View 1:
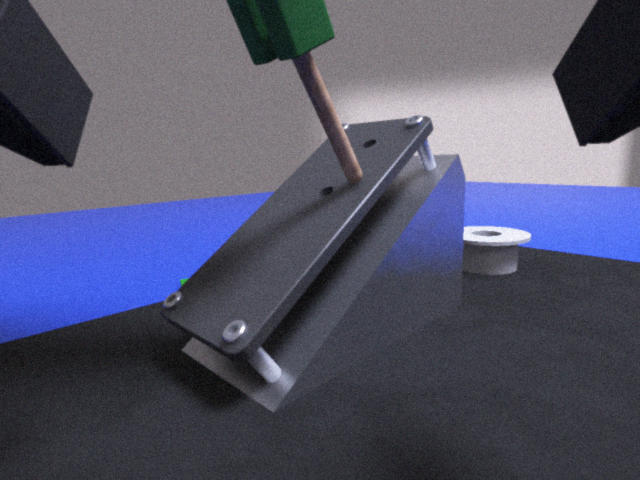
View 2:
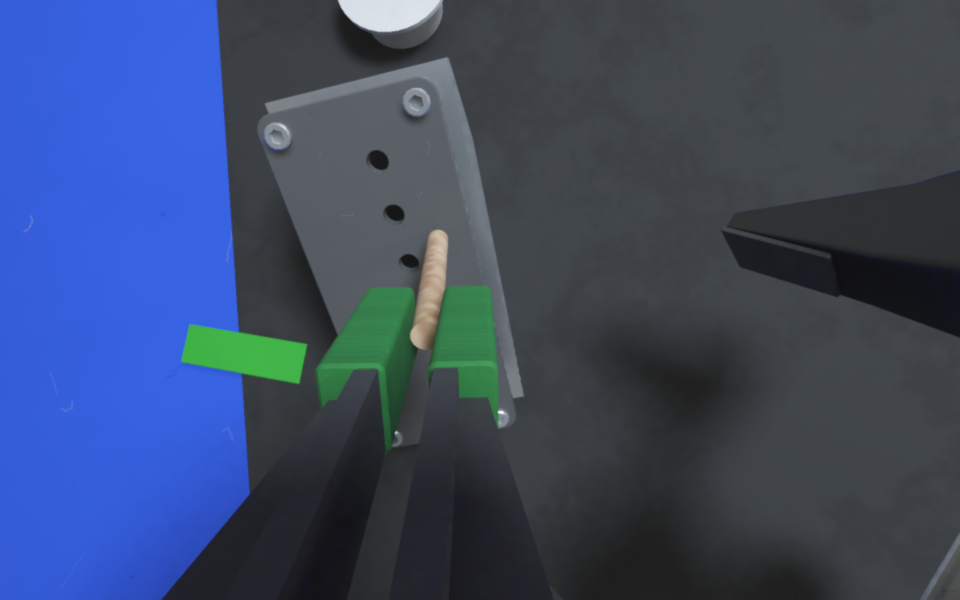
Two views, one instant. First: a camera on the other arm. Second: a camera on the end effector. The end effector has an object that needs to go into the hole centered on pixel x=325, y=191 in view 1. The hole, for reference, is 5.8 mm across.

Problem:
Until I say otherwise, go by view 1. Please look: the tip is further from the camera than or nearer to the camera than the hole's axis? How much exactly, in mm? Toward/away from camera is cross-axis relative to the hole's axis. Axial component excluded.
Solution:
Nearer, 4.0 mm
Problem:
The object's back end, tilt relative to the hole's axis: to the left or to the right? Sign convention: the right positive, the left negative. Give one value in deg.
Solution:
+1
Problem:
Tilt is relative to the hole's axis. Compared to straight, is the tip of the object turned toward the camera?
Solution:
No
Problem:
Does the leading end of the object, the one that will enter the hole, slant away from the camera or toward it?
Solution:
away
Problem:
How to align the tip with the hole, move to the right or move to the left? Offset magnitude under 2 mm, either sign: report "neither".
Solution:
Left
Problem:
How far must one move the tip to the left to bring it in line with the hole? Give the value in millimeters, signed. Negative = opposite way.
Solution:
+11.0
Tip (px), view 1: (357, 181)
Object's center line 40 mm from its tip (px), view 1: (306, 67)
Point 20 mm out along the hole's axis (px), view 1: (299, 142)
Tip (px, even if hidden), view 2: (438, 236)
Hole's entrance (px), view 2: (408, 263)
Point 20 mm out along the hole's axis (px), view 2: (398, 293)
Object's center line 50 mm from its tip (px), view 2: (428, 322)
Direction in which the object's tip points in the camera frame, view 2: [-0.04, -0.43, 0.90]
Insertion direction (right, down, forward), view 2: [0.00, -0.43, 0.90]
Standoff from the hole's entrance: 0.2 mm
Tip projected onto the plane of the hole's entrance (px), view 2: (438, 236)
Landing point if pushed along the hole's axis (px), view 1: (357, 181)
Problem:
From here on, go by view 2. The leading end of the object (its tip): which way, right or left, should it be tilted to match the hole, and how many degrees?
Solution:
Right, 2°
